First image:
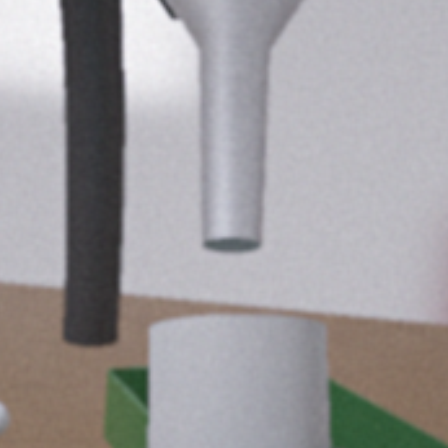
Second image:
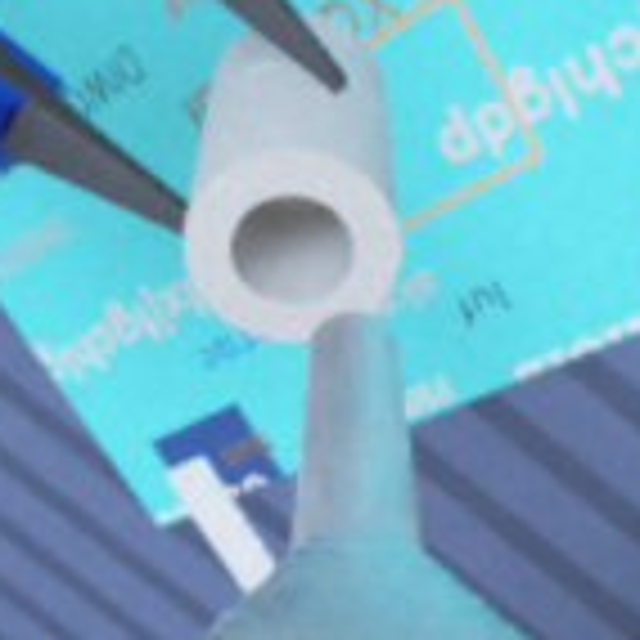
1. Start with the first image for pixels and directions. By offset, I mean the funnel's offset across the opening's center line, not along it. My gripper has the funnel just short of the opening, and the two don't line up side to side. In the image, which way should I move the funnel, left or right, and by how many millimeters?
Right, 1 mm
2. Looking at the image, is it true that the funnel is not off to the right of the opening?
Yes
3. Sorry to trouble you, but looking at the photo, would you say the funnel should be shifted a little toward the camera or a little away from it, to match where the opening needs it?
toward
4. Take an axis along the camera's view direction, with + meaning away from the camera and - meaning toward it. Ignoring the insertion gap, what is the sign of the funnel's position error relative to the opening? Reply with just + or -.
+
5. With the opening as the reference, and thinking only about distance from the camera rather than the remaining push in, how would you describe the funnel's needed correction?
Closer to the camera
